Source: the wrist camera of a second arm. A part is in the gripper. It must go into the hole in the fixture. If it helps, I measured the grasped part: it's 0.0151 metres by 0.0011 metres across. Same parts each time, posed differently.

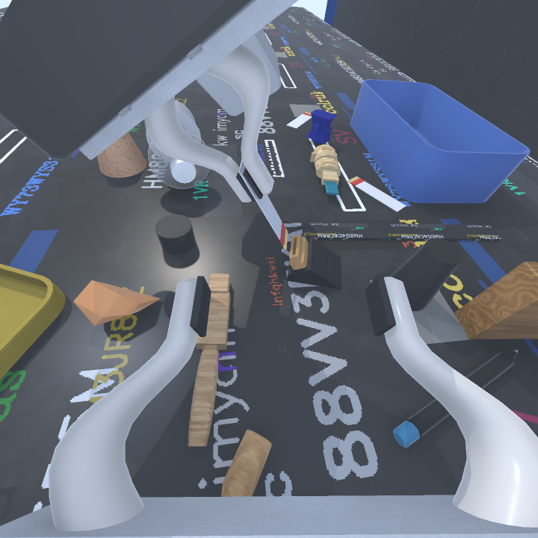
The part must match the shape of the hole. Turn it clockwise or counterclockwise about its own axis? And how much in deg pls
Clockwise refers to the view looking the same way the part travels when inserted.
clockwise, 1 deg
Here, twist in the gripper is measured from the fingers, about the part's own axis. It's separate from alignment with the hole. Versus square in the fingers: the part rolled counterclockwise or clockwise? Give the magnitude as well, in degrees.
counterclockwise, 1 deg

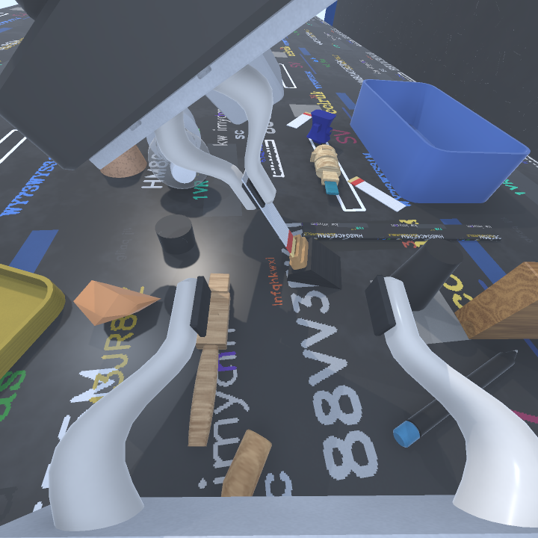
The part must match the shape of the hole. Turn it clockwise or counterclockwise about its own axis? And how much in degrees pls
0 deg
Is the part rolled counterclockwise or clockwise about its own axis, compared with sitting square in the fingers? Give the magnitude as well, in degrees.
0 deg

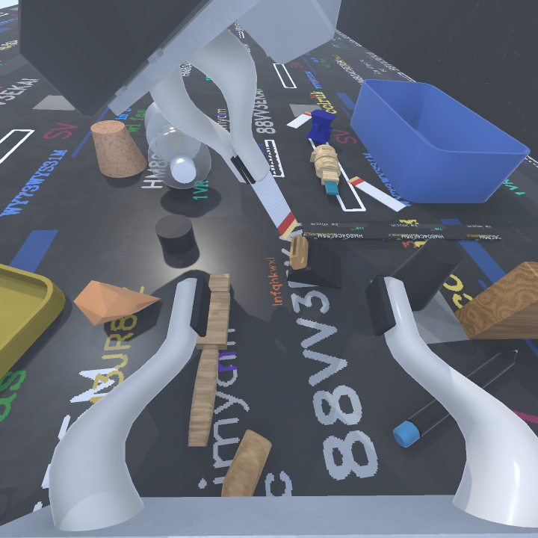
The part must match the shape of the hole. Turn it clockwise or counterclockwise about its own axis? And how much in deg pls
counterclockwise, 28 deg
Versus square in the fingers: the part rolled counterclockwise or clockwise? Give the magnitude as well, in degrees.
0 deg

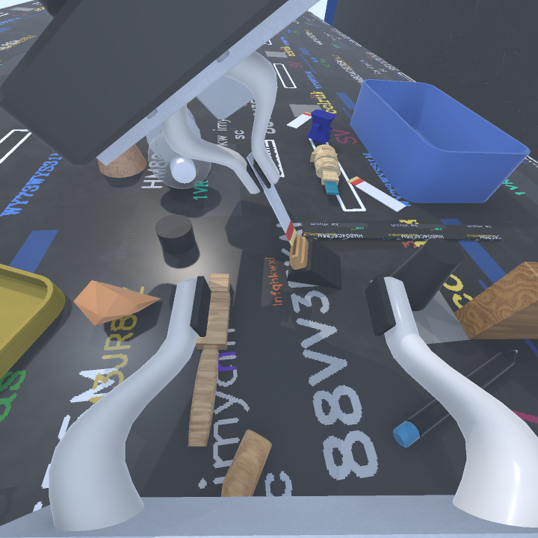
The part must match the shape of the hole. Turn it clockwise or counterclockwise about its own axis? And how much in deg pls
counterclockwise, 2 deg
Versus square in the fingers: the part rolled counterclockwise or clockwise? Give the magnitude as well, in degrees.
clockwise, 10 deg

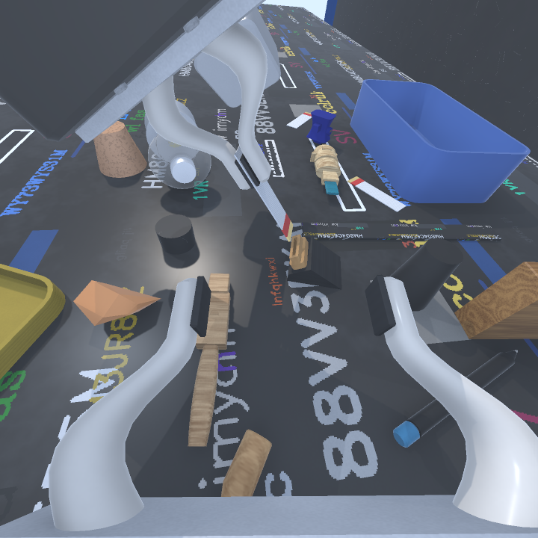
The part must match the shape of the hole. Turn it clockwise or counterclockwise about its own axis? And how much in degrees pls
counterclockwise, 2 deg
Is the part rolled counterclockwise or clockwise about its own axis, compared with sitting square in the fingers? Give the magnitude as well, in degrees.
clockwise, 2 deg

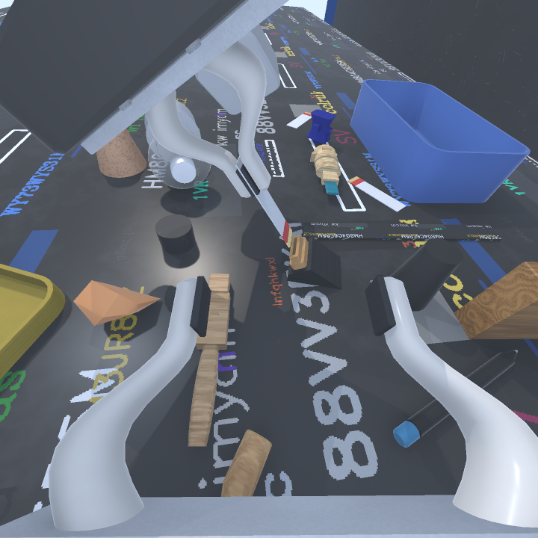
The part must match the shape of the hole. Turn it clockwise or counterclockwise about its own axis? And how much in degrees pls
0 deg
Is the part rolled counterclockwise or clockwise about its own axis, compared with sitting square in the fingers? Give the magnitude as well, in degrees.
0 deg

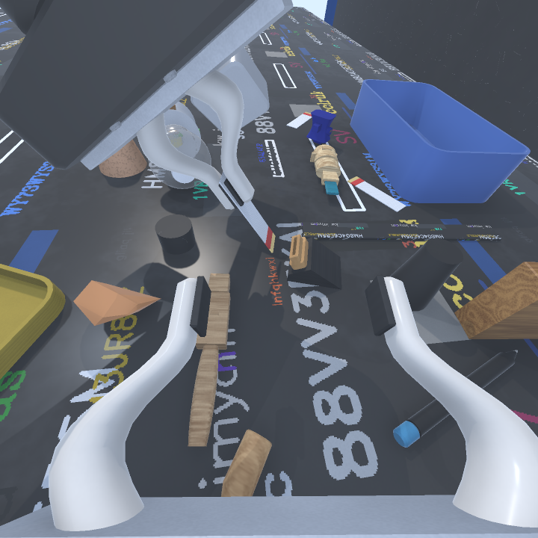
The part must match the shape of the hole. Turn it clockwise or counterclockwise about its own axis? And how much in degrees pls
0 deg
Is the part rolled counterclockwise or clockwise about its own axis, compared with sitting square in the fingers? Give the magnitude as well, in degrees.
0 deg

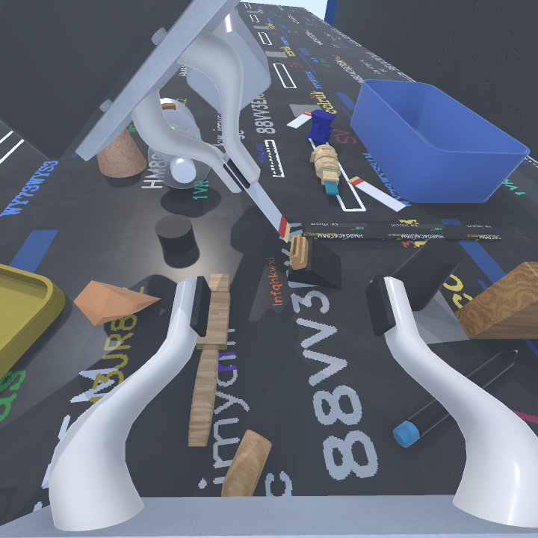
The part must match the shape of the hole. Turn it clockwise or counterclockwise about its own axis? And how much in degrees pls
0 deg
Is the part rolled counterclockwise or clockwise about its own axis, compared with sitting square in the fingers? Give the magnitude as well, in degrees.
0 deg
